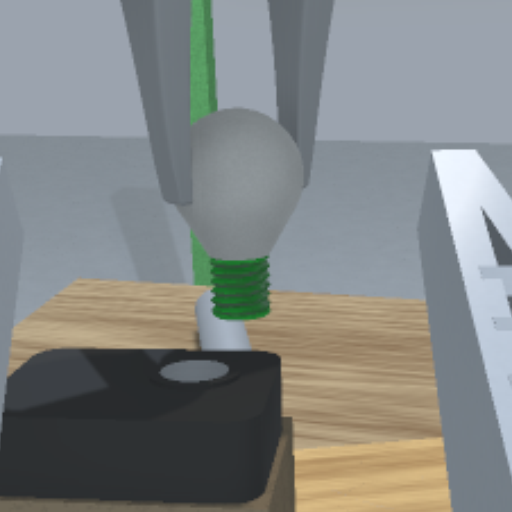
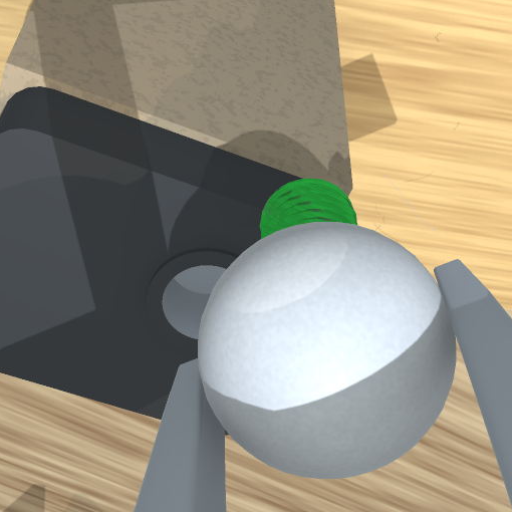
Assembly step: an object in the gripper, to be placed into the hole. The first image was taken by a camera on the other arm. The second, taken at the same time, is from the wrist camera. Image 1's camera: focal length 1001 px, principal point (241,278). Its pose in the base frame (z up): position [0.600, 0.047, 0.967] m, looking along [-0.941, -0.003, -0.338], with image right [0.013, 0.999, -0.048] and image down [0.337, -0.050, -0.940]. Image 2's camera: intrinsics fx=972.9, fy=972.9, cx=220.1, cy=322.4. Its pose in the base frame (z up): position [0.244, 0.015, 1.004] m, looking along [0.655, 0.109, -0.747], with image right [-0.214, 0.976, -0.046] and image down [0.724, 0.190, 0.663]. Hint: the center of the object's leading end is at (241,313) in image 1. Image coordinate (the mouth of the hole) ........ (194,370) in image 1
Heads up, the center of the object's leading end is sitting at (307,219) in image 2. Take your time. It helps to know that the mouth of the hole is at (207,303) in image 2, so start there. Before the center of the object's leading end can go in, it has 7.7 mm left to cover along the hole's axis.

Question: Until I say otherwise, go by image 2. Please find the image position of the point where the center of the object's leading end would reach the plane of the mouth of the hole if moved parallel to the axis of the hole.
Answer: (304,198)
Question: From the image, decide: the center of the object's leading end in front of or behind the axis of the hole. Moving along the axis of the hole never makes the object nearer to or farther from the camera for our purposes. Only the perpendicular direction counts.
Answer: In front
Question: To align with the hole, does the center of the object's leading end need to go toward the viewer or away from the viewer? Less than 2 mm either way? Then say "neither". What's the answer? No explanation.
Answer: Away
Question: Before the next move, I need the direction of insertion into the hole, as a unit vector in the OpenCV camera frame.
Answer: [0.00, -0.57, 0.82]
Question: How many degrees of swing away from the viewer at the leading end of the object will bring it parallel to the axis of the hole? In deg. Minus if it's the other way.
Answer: 0.2
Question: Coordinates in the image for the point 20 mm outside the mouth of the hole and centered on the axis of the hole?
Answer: (205,365)
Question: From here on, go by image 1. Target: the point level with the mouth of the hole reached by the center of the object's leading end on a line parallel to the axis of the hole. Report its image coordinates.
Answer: (242,340)
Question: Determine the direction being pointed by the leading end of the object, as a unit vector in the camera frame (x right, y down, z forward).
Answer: [0.04, 0.97, 0.22]
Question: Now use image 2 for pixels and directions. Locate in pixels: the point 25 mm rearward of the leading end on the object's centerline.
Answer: (318,297)
